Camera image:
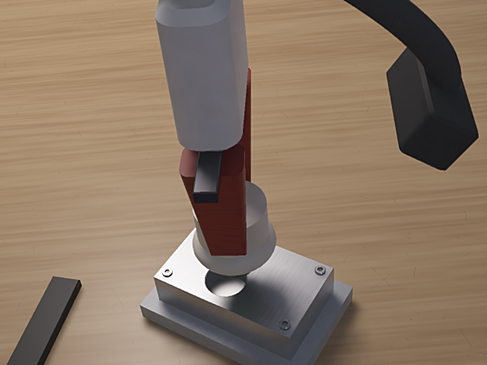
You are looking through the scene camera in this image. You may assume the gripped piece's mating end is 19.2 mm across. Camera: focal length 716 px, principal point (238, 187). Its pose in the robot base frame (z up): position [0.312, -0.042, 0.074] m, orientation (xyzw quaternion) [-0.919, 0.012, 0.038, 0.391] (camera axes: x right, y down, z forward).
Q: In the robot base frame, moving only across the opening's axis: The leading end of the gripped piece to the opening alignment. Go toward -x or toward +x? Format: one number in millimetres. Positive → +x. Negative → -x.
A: -7.0
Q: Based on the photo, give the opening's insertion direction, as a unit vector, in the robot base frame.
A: [0.00, 0.00, -1.00]
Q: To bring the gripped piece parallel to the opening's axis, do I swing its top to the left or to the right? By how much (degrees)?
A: 0°
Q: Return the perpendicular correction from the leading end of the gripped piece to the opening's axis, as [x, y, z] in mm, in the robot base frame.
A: [-7.0, -1.0, 0.0]
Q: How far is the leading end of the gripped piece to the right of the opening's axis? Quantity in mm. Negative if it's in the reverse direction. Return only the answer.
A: 7.1
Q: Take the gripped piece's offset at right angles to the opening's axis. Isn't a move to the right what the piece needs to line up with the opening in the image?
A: No
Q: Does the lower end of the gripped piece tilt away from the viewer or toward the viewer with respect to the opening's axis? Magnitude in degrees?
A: 0°
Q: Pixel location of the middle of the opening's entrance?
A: (225, 278)
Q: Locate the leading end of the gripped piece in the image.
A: (237, 263)
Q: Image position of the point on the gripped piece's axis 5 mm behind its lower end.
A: (236, 257)
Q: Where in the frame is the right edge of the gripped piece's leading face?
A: (254, 261)
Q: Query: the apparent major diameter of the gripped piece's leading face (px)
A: 35
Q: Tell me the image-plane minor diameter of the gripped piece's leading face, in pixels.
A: 27
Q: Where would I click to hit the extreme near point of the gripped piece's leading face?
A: (239, 277)
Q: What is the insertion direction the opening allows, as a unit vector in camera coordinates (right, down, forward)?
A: [0.08, 0.72, 0.69]
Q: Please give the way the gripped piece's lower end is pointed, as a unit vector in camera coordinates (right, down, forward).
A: [0.08, 0.72, 0.69]
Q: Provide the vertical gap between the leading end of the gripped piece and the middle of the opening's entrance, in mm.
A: 10.7
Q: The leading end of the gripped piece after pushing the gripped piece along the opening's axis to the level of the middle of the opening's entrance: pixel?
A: (239, 276)
